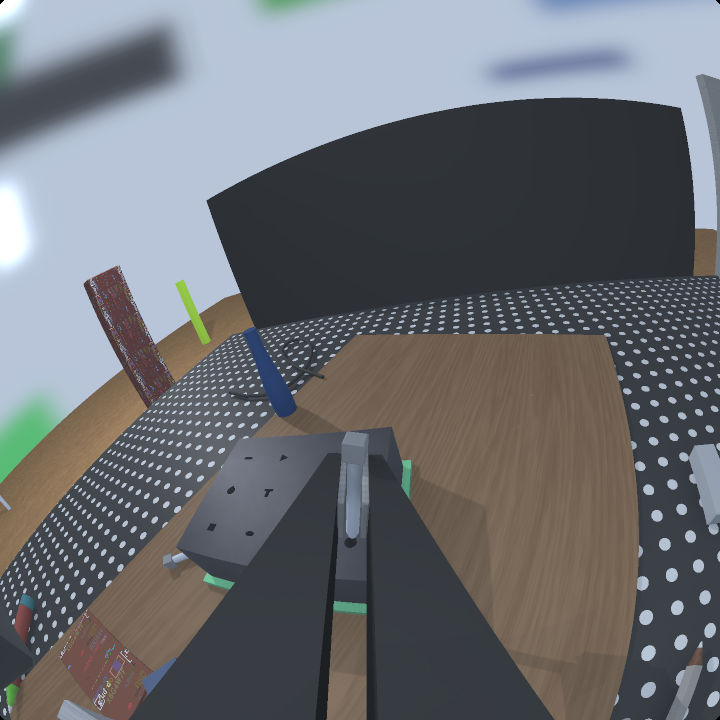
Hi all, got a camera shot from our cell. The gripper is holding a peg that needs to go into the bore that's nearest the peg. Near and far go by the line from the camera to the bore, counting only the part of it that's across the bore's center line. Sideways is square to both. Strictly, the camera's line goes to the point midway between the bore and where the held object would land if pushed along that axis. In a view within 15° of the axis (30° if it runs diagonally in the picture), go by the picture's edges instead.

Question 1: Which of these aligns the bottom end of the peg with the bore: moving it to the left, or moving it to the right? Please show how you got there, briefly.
Tip at (352, 535), bore at (350, 542)
Gap along the axis ≈ 5.9 mm
Pushed straight in, it lands at (356, 541)
Its miss has a component of 5.0 px to the right
Scale that way ≈ 2.19 px/mm
Offset = 5.0 / 2.19 = 2.3 mm
Final answer: left
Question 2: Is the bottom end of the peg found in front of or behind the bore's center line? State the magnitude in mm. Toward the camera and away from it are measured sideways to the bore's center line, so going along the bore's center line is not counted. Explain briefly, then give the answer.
Tip at (352, 535), bore at (350, 542)
Gap along the axis ≈ 5.9 mm
Pushed straight in, it lands at (356, 541)
Its miss has a component of 2.4 px toward the viewer
Scale that way ≈ 1.79 px/mm
Offset = 2.4 / 1.79 = 1.3 mm
Final answer: in front, 1.3 mm
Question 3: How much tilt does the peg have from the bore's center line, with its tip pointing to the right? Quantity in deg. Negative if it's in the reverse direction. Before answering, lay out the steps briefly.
Tip at (352, 535)
50 mm back along its center line: (355, 444)
If it were straight, that would be at (308, 462)
The difference has a component of 49.4 px to the right
At about 2.93 px/mm, that's 49.4 / 2.93 = 16.9 mm
Its upper end leans asin(16.9 / 50) = 20° that way, so its tip points to the left
Final answer: -20
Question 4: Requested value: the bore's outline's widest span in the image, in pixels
13 px
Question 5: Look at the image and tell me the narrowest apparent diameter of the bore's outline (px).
10 px
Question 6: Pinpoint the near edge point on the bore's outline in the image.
(353, 546)
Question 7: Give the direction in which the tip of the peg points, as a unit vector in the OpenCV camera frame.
[-0.03, 0.94, 0.33]
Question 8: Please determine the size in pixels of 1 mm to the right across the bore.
2.2
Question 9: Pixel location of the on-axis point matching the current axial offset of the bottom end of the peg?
(346, 536)
